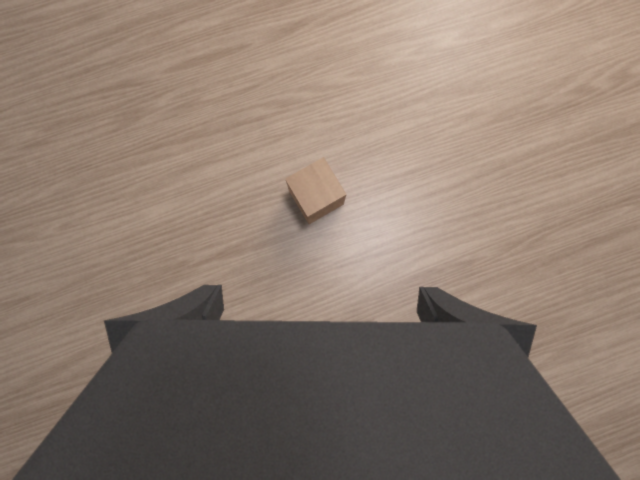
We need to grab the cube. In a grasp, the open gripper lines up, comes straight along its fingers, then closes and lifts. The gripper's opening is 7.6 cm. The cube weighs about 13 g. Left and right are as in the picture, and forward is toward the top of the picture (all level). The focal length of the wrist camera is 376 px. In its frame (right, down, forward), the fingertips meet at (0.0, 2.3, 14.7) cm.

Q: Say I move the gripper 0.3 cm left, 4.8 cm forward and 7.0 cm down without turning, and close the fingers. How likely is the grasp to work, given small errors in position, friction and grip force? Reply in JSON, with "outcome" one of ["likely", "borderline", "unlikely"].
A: {"outcome": "unlikely"}

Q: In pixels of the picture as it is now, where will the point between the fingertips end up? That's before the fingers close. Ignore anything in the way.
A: (314, 215)

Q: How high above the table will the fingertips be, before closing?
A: 3.5 cm
